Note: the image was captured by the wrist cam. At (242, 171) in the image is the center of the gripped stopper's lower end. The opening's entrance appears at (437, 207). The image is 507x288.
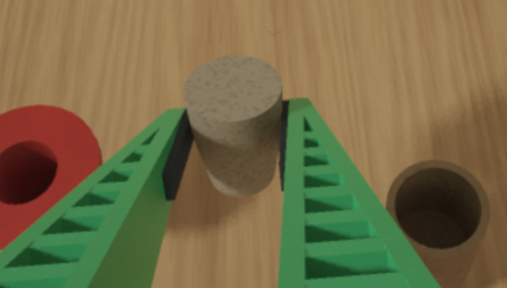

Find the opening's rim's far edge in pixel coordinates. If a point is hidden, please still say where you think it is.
(432, 167)
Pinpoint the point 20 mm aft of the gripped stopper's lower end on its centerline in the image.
(233, 96)
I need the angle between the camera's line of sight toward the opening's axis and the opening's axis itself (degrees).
23 degrees
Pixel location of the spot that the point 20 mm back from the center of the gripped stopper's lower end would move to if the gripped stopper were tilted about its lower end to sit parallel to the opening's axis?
(227, 123)
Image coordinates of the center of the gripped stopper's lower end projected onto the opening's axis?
(439, 199)
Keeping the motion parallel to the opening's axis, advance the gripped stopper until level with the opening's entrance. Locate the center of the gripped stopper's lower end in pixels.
(245, 178)
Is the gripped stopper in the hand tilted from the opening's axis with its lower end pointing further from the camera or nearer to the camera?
nearer
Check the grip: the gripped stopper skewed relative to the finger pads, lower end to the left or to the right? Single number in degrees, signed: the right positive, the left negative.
-3
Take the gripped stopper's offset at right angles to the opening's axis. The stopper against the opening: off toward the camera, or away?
away
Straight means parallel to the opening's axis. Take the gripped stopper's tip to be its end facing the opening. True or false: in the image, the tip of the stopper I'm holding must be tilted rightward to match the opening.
True
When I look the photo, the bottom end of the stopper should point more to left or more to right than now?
right
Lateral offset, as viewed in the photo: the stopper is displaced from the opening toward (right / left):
Left
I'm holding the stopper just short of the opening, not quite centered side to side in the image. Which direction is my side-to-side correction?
Rightward.
